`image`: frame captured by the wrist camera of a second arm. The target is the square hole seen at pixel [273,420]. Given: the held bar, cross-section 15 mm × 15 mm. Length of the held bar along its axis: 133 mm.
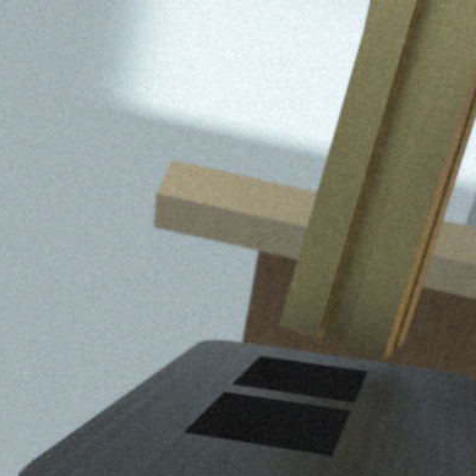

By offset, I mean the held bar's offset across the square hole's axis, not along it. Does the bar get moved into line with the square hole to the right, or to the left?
left
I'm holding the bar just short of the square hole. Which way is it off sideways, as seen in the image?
Right.
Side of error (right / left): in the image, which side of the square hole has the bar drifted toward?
Right
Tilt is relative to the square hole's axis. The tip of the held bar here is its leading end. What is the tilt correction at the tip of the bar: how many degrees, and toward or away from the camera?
3° toward the camera
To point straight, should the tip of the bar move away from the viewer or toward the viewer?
toward
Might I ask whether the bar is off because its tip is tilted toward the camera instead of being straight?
No
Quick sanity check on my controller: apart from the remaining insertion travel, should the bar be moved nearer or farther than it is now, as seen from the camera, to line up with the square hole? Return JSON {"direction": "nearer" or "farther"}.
{"direction": "nearer"}
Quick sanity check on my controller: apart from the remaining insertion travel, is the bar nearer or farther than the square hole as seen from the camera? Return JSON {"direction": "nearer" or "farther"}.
{"direction": "farther"}
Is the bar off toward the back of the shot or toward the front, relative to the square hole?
Toward the back
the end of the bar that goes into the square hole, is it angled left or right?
left
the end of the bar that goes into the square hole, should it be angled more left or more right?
right
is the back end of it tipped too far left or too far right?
right
